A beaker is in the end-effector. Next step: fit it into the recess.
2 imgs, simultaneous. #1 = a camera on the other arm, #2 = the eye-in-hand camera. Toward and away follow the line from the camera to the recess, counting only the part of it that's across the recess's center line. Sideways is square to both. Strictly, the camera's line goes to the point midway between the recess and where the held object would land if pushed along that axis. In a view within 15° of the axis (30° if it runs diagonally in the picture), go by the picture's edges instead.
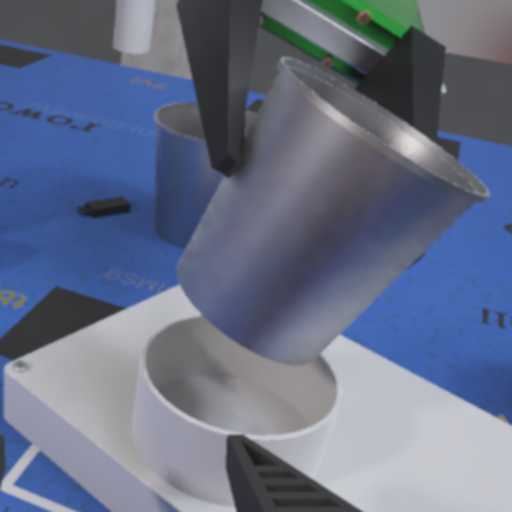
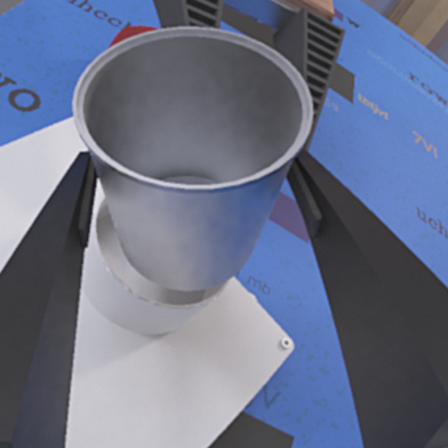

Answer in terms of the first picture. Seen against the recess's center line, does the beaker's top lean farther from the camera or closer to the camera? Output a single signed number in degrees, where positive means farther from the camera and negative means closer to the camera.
7
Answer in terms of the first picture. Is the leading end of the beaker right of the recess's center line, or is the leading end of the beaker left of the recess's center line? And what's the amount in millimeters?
2.3 mm left
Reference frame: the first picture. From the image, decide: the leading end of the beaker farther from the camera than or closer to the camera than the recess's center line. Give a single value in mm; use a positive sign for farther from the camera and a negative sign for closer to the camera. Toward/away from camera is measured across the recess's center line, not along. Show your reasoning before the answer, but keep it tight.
The first picture: leading end at (247, 307), recess at (240, 369)
The second picture: leading end at (187, 228), recess at (167, 236)
Let g be the gap along the axis, d the offset away from the first picture's camera, and s the offset to the right in the first picture
s ≈ -2.3 mm
In the first picture it looks 19.7 mm out along the axis: 0.81 g + 0.58 d = 19.7
In the second picture it looks 6.9 mm out along the axis: 0.64 g - 0.74 d - 0.22 s = 6.9
Solving: g = 18.8 mm, d = 7.7 mm
=> 7.7
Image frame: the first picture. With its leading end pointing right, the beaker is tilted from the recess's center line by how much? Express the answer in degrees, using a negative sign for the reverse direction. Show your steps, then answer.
Leading end at (247, 307)
50 mm back along its center line: (344, 176)
If it were straight, that would be at (281, 158)
The difference has a component of 67.2 px right
At about 3.62 px/mm, that's 67.2 / 3.62 = 18.6 mm
Its top leans asin(18.6 / 50) = 22° that way, so its leading end points left
=> -22
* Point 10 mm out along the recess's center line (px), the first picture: (246, 344)
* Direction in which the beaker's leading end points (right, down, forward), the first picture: [-0.47, 0.73, 0.50]
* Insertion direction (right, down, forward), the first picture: [-0.09, 0.82, 0.56]
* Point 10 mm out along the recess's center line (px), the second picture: (177, 223)
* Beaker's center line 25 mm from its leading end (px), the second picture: (189, 188)
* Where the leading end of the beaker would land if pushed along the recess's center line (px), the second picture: (168, 252)
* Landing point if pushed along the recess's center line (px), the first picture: (236, 355)
